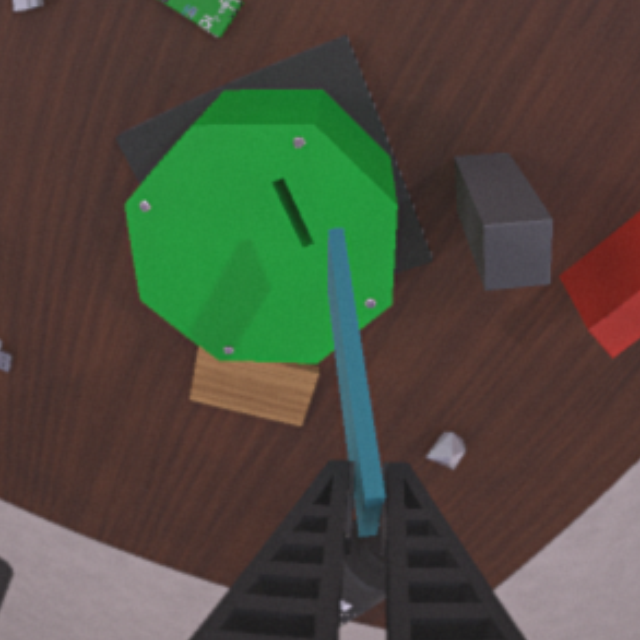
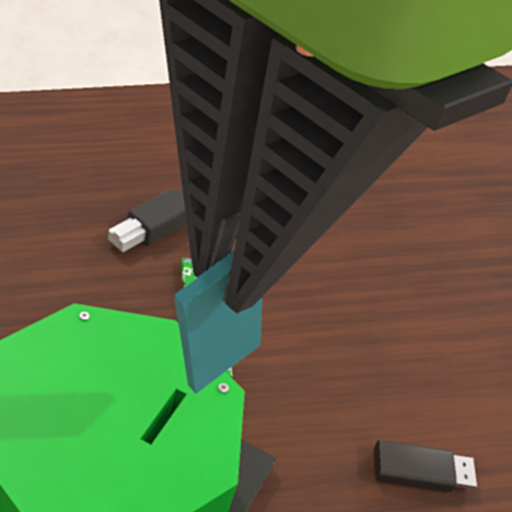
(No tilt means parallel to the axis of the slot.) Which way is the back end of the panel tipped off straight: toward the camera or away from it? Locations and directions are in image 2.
The back end is tipped toward the camera.
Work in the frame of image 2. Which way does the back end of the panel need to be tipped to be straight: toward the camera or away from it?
The back end needs to be tipped away from the camera.
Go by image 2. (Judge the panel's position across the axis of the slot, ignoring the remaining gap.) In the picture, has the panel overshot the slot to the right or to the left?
It has overshot to the right.
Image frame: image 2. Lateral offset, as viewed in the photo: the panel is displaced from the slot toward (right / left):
Right
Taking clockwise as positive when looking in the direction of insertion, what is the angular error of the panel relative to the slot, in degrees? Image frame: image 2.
22.4°
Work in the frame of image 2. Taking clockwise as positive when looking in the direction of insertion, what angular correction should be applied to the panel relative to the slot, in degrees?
-22.4°
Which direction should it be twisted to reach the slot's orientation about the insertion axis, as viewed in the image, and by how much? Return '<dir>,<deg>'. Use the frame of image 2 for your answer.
counterclockwise,22.4
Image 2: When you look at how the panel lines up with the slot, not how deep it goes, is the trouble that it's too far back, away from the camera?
No
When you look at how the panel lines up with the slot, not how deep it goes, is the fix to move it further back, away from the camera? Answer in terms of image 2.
Yes
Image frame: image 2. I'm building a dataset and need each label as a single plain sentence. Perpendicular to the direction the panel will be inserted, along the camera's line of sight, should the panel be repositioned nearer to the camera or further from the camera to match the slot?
It should be repositioned further from the camera.
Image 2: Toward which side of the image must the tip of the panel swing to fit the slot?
Left
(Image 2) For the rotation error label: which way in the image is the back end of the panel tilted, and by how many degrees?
Left, 6.6°
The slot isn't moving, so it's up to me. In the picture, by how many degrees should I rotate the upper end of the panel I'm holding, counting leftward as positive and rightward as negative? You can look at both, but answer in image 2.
-6.6°
